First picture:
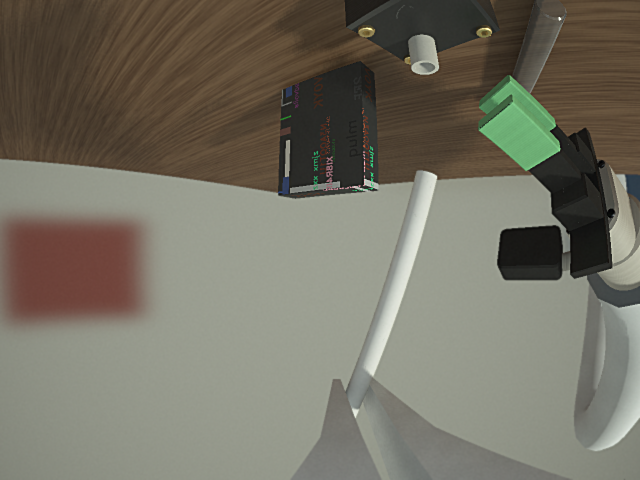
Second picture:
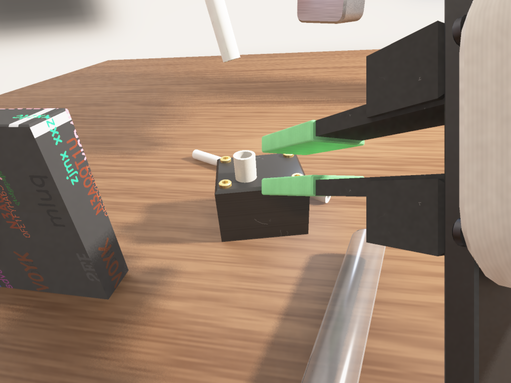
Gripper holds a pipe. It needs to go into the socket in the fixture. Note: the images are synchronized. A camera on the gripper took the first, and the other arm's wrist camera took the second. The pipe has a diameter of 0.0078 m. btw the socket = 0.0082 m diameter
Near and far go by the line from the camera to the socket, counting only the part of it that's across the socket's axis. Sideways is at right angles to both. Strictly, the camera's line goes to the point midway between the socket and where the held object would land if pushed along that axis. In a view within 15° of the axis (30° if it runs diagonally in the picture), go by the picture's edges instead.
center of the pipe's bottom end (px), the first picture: (426, 174)
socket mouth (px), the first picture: (425, 67)
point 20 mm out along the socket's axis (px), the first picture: (430, 111)
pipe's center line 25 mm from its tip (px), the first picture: (408, 241)
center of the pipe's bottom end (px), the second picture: (231, 59)
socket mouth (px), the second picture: (244, 154)
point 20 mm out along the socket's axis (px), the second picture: (240, 116)
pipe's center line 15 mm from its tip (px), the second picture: (221, 23)
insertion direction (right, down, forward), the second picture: [0.06, 0.85, 0.52]
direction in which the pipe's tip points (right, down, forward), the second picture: [0.28, 0.89, 0.36]
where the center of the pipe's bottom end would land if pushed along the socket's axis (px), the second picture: (240, 153)
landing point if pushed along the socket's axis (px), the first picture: (417, 66)
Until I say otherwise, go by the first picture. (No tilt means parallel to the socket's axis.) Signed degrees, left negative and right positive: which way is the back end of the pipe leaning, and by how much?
-15.6°
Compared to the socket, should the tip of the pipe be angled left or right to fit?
Left.
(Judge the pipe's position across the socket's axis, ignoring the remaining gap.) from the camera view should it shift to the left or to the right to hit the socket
to the right
